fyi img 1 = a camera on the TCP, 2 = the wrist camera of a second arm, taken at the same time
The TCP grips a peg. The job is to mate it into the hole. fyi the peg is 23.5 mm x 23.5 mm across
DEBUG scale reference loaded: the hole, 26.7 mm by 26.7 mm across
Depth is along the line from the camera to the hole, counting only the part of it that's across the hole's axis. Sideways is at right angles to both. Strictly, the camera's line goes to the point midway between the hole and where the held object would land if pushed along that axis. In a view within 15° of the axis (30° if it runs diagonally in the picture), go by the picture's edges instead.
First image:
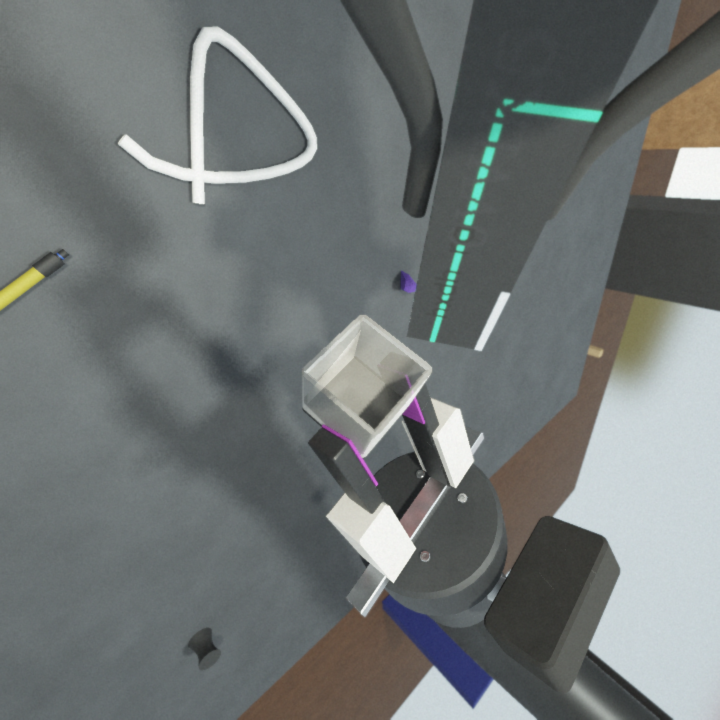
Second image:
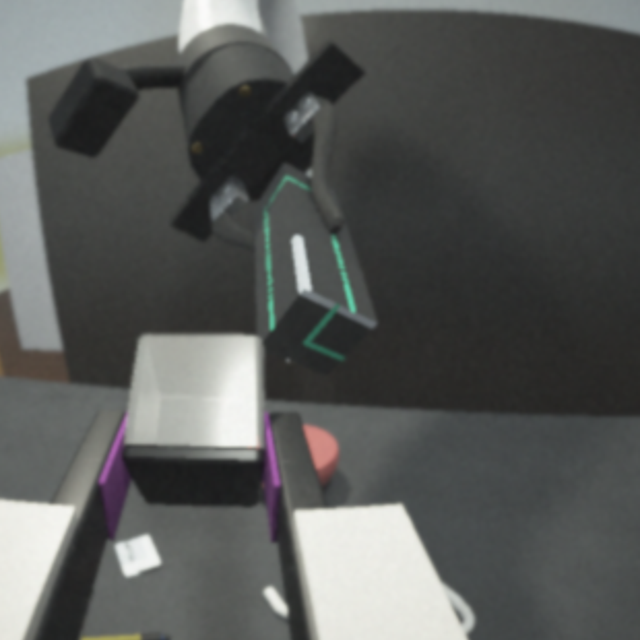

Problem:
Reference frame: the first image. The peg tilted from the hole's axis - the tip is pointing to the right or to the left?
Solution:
Right
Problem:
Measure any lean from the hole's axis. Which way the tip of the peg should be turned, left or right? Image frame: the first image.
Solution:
It should be turned to the left.
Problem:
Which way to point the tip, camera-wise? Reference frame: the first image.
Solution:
Away from the camera.
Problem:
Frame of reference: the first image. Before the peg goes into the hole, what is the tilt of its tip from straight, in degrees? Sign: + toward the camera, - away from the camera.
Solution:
+2°
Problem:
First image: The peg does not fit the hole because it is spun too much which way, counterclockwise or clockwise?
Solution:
counterclockwise
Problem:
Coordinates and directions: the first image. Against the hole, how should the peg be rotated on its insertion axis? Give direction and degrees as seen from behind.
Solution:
Clockwise 27°
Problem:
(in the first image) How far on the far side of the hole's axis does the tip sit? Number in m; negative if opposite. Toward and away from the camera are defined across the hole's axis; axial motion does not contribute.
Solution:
0.028
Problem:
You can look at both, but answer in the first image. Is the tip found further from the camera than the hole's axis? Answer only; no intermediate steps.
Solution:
Yes
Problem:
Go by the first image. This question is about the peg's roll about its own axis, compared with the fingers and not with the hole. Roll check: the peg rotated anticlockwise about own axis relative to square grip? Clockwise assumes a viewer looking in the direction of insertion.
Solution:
No
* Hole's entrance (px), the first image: (368, 370)
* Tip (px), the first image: (447, 315)
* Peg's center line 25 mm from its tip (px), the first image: (466, 257)
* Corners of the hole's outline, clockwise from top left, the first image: (307, 371), (363, 319), (426, 369), (374, 428)
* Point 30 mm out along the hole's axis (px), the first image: (386, 318)
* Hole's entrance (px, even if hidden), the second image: (203, 371)
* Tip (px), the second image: (316, 335)
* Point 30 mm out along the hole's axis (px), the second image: (209, 290)
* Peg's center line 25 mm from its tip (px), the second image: (308, 280)
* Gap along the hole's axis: 0.007 m
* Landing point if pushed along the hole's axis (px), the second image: (319, 356)
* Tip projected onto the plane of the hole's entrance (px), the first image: (440, 326)
